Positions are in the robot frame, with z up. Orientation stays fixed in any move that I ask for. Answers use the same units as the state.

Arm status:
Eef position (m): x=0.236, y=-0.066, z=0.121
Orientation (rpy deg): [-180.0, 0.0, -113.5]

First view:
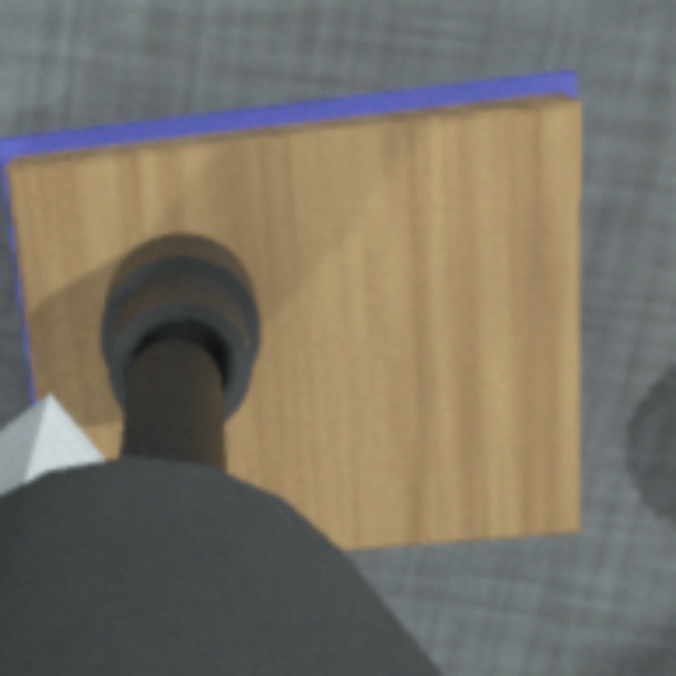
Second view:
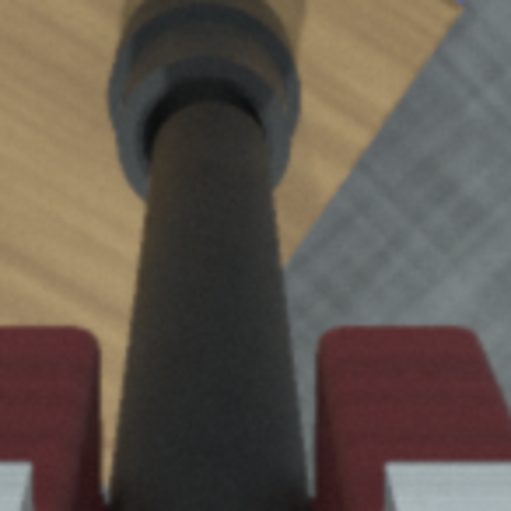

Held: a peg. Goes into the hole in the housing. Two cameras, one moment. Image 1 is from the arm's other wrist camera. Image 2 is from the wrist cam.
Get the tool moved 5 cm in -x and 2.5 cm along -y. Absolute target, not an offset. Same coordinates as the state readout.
x=0.186, y=-0.091, z=0.121
